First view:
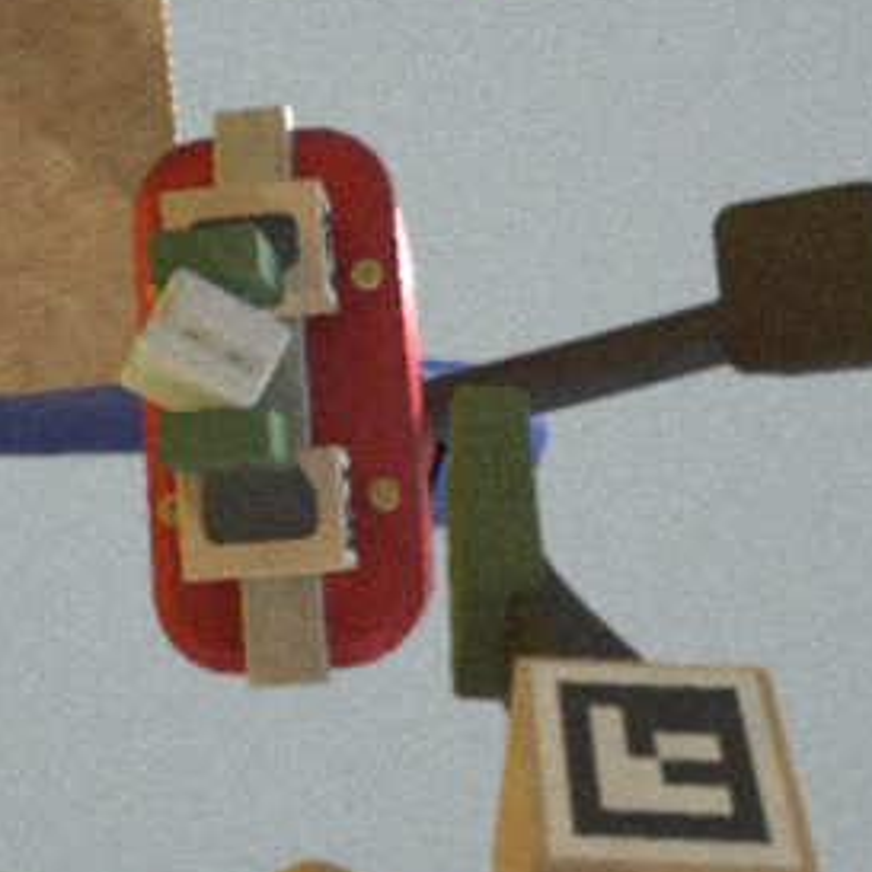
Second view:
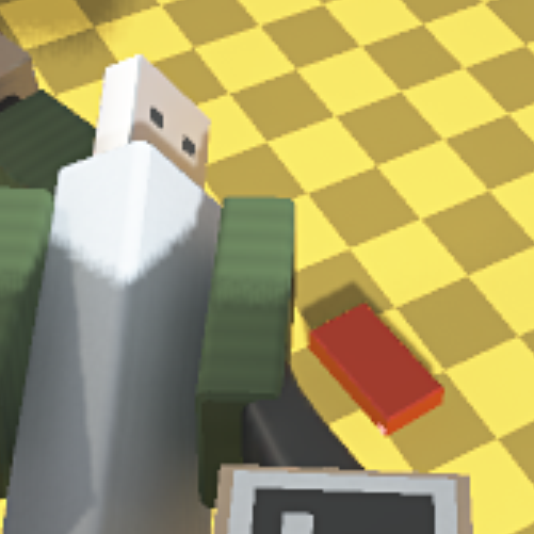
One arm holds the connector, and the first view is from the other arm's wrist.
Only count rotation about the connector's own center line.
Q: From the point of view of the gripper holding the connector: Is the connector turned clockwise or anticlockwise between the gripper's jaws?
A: anticlockwise

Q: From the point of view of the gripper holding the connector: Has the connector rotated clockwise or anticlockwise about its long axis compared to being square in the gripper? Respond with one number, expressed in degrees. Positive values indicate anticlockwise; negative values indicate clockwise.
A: 32

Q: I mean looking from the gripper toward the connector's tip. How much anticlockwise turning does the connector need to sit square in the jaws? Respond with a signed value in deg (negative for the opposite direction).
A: -32

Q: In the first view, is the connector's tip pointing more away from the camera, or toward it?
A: toward
